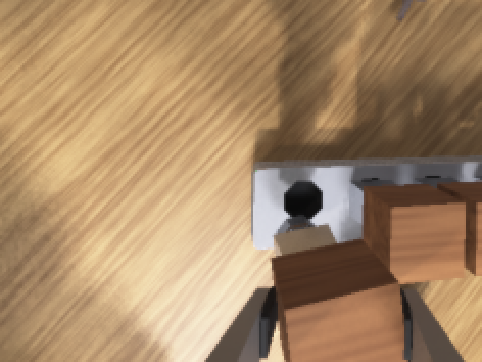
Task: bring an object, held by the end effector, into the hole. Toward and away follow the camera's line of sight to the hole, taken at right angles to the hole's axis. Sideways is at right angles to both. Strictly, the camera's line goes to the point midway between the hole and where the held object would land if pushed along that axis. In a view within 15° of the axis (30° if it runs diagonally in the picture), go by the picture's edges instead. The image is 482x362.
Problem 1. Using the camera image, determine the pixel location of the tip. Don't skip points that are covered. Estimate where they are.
(296, 235)

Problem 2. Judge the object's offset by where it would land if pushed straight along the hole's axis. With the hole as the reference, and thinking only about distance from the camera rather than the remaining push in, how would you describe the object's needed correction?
Closer to the camera

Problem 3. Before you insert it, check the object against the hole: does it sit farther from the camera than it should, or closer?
Farther

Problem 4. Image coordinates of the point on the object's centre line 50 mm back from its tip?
(319, 285)

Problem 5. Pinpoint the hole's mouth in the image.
(303, 200)

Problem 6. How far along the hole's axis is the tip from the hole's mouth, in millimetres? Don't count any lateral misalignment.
Can't tell exactly from this far: probably 18 to 43 mm. A closer look would help.

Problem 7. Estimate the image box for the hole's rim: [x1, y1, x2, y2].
[283, 180, 322, 220]

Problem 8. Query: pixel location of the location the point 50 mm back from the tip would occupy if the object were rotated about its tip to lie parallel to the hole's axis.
(319, 284)

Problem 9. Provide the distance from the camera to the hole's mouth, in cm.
23.6 cm

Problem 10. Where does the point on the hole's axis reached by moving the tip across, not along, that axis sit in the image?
(313, 215)
